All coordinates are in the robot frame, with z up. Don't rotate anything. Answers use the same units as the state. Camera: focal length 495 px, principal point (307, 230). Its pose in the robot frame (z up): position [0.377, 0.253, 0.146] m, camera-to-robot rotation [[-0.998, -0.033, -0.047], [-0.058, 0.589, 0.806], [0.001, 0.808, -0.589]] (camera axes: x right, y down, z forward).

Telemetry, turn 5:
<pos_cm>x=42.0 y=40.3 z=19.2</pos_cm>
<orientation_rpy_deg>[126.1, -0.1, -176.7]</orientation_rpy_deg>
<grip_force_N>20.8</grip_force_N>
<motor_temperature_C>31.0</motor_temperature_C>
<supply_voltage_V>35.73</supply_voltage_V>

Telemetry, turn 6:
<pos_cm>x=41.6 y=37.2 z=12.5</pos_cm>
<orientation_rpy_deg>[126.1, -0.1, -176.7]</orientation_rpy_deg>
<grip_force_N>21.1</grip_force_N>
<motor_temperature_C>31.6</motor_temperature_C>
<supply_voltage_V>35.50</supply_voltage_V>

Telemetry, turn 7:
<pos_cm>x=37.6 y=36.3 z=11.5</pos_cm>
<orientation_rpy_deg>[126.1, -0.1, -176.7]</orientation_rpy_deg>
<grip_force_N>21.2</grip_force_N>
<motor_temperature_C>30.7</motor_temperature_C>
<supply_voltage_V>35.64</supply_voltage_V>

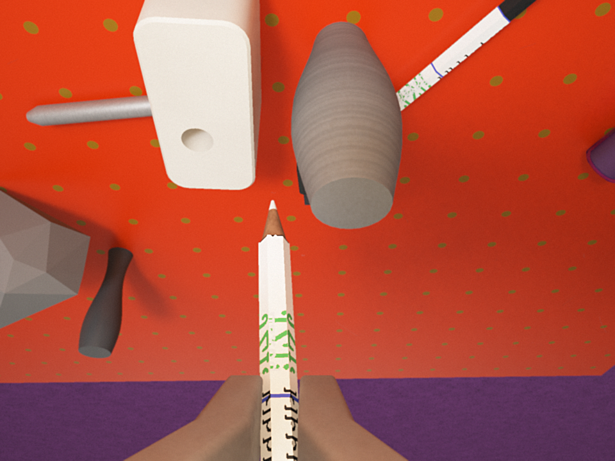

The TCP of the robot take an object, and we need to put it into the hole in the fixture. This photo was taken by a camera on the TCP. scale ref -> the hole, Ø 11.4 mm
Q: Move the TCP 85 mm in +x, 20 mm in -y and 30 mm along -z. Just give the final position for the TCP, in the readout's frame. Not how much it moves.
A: x=46.1 y=34.3 z=8.5
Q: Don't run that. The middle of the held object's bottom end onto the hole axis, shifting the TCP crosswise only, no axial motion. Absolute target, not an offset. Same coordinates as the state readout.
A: x=40.4 y=37.8 z=11.5
